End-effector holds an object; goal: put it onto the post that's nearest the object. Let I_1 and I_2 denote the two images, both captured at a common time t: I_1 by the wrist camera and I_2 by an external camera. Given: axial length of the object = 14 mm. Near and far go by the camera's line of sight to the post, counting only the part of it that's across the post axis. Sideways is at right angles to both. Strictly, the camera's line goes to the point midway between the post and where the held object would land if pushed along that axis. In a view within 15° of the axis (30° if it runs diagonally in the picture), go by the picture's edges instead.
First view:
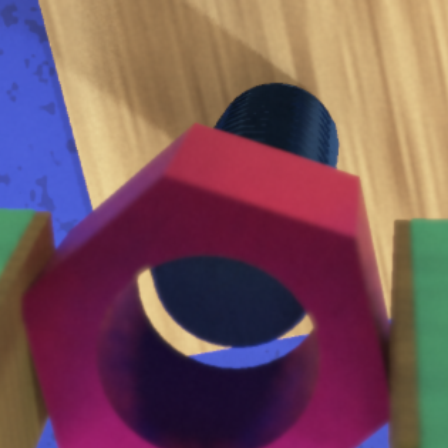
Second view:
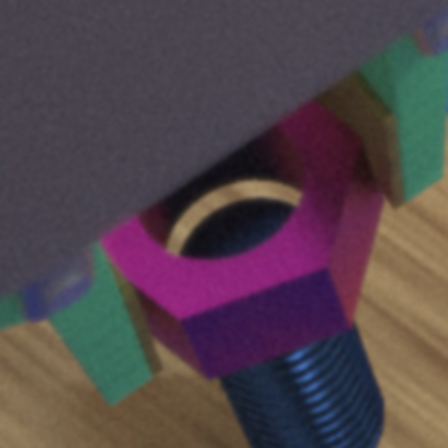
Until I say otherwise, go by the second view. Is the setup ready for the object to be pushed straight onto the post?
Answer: Yes. It's lined up and straight, so slide it straight on.
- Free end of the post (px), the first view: (235, 271)
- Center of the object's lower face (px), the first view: (233, 280)
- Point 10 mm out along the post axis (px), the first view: (218, 325)
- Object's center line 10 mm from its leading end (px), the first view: (215, 336)
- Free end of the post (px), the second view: (250, 260)
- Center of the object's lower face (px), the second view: (246, 251)
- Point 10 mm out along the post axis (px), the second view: (230, 212)
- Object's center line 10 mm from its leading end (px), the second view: (226, 203)
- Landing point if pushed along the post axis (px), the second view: (250, 260)
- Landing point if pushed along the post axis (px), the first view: (235, 272)
